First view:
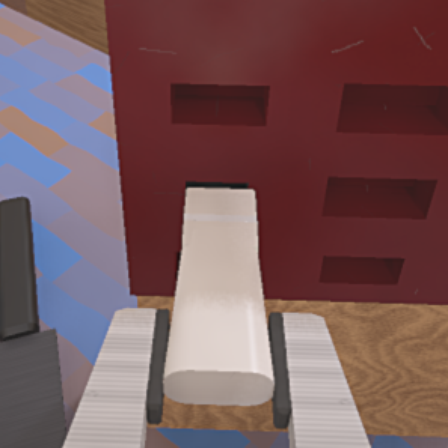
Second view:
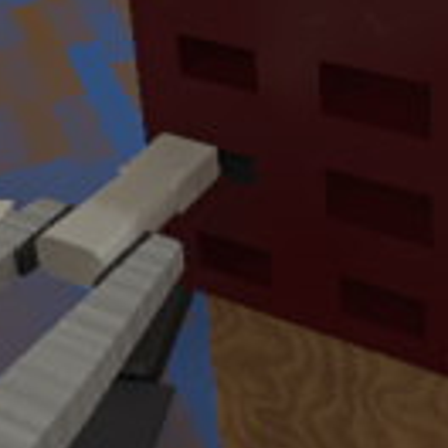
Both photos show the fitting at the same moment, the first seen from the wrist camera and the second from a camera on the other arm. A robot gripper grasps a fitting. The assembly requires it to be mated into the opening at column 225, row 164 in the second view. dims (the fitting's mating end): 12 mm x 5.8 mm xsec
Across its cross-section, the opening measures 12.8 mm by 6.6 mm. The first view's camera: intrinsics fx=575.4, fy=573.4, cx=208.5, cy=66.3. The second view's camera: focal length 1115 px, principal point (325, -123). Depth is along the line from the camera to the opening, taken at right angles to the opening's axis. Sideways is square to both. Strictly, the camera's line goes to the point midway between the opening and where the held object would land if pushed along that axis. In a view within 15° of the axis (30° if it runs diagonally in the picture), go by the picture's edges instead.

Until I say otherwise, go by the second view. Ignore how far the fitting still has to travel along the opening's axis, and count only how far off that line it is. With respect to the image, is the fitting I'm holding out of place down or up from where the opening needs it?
up
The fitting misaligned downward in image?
No
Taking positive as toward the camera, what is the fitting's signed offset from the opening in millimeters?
+7.3 mm
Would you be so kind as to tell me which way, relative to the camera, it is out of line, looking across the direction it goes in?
Toward the camera
